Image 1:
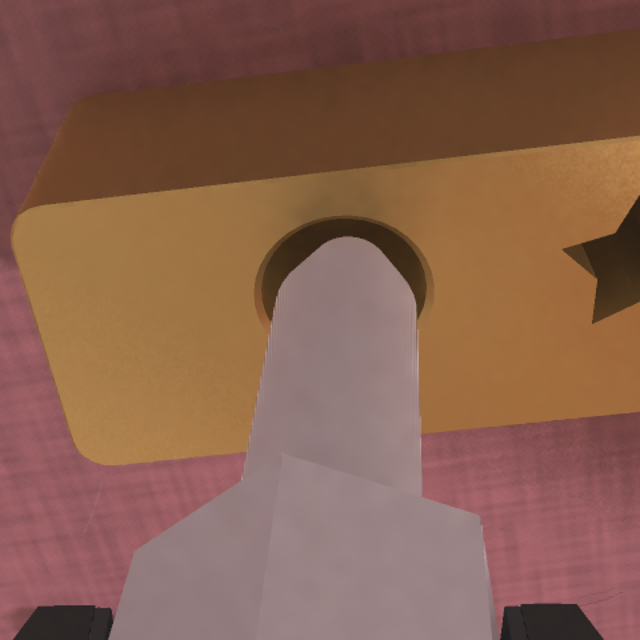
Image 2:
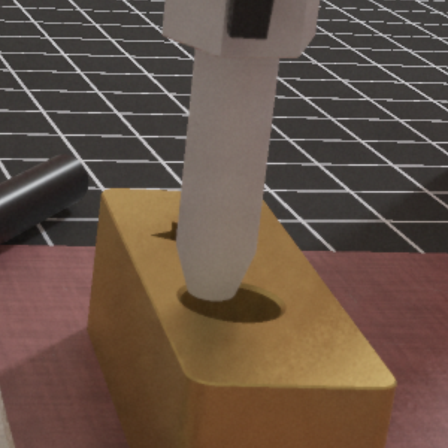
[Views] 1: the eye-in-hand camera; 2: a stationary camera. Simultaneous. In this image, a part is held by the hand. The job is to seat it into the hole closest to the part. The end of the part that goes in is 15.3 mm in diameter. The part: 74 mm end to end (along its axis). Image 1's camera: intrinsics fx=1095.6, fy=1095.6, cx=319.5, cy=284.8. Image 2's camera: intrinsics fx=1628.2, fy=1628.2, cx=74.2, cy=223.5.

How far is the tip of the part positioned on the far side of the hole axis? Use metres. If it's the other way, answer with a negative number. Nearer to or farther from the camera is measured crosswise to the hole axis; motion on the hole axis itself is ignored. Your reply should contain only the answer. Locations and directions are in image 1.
-0.0040

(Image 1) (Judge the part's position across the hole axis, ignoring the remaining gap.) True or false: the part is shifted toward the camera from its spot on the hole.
True

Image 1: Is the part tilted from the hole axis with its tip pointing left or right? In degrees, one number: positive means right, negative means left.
4

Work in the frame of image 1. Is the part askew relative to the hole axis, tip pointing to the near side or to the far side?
far side

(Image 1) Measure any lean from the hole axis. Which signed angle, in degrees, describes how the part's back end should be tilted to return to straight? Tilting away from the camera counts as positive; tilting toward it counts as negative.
+2°
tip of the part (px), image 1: [348, 273]
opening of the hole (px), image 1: [344, 295]
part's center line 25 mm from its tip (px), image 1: [338, 400]
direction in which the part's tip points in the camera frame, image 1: [0.06, -0.49, 0.87]
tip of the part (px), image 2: [211, 290]
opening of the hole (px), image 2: [231, 300]
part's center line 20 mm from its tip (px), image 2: [221, 194]
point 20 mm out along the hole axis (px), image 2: [244, 203]
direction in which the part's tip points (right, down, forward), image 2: [-0.07, 0.91, 0.40]
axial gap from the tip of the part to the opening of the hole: 0.0017 m
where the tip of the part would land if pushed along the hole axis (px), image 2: [210, 298]
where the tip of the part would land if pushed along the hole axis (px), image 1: [348, 265]

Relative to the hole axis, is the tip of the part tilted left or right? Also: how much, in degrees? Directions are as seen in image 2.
right, 1°
